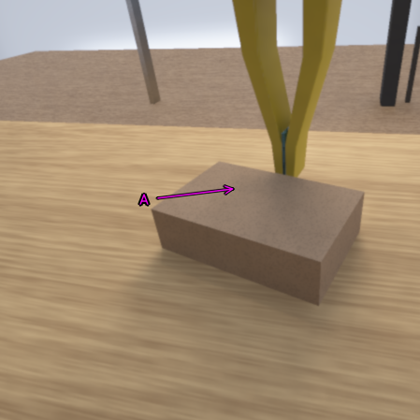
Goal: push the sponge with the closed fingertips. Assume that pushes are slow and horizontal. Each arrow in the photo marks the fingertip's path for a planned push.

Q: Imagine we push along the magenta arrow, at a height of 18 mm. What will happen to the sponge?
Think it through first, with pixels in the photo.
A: The push goes from (157, 198) to (232, 188).
In the photo, it goes mostly right.
The center of mass is at (260, 220). Projected to the push's height, it's at (259, 212).
The push's line passes above the center of mass.
Pushing right, above the center of mass, turns it clockwise.
Answer: It slides, and turns clockwise by about 10° (seen from above).
